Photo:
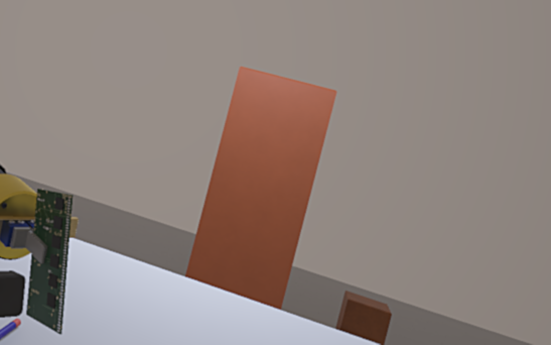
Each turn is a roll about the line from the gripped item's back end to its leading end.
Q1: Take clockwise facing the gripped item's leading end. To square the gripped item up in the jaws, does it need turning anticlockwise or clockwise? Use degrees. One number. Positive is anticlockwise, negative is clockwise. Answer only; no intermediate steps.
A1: 0
